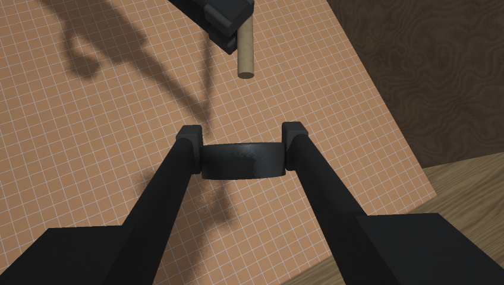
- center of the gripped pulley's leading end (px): (242, 144)
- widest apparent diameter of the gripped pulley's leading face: 84 px
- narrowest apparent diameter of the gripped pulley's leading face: 3 px
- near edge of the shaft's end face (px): (245, 72)
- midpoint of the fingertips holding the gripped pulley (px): (242, 141)
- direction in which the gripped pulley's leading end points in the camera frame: [-0.04, -1.00, 0.04]
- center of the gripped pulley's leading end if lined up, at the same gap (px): (247, 145)
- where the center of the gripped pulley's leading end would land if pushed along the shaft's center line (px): (241, 74)
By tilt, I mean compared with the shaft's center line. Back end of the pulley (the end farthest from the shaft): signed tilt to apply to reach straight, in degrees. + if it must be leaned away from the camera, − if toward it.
-8.1°
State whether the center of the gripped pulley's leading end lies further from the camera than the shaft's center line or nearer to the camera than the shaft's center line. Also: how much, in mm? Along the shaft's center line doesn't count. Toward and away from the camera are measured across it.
nearer, 1.7 mm
